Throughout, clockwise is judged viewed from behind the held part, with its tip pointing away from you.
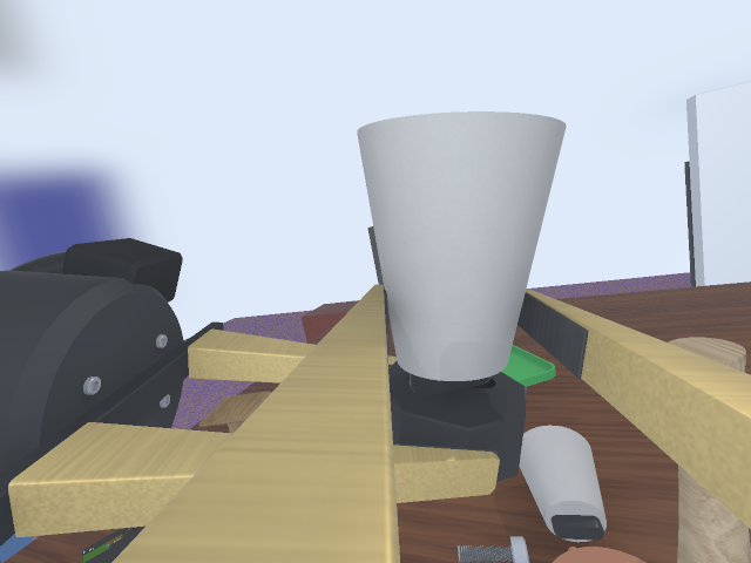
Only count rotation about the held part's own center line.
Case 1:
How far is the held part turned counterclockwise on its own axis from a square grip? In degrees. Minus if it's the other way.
20
